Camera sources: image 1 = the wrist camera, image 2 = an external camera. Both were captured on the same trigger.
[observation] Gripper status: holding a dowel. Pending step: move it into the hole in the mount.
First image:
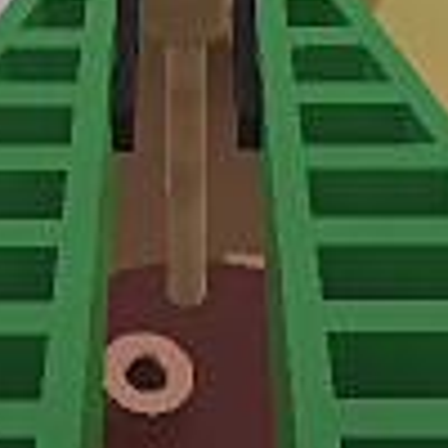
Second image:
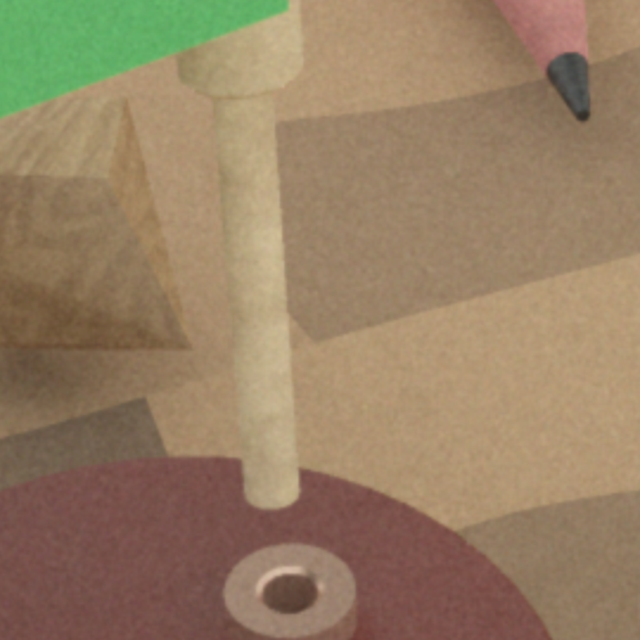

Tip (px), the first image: (187, 291)
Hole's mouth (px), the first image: (146, 372)
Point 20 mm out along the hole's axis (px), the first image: (168, 252)
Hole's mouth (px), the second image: (289, 590)
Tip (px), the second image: (272, 493)
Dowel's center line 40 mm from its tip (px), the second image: (240, 75)
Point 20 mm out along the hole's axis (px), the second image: (279, 428)
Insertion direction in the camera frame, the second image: [0.12, 0.71, 0.70]
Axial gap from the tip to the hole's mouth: 15.2 mm
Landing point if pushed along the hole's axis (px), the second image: (280, 614)
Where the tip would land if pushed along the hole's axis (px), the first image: (169, 382)
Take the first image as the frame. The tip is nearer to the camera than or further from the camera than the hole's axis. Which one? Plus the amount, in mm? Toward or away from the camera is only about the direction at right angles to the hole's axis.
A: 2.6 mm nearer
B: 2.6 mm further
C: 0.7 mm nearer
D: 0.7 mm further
C
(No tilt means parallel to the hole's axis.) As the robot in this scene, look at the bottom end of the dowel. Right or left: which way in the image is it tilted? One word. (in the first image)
right
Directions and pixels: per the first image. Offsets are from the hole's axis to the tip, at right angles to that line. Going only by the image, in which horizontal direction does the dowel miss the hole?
Rightward
